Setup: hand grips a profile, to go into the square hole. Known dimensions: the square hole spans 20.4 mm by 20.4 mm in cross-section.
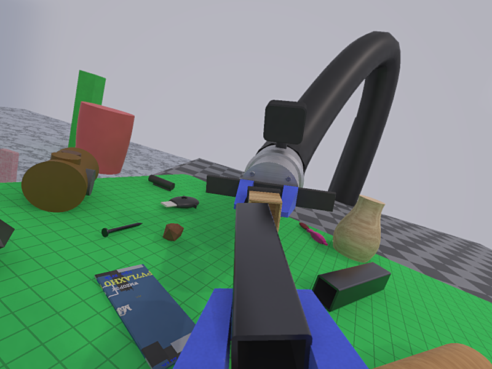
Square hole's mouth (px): (264, 216)
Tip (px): (252, 218)
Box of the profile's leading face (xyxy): [235, 202, 268, 233]
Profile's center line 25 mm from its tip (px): (254, 236)
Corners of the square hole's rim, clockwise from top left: (251, 201), (280, 204), (276, 230), (248, 228)
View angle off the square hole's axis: 22°
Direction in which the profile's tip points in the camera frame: [-0.03, -0.26, 0.96]
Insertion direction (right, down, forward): [0.01, -0.26, 0.97]
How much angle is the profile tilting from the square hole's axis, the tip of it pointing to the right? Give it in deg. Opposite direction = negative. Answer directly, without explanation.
-2
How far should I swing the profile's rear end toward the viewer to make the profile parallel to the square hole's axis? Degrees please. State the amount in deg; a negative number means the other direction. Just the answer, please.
0
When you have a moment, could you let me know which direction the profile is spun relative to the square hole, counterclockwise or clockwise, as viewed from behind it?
Counterclockwise
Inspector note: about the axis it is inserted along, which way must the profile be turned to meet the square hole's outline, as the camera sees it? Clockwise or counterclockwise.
clockwise
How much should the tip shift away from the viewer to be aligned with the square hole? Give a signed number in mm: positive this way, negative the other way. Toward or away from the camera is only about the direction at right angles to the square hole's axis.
9
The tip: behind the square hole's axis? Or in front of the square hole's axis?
In front
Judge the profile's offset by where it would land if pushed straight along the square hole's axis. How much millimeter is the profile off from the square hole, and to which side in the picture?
8 mm to the left
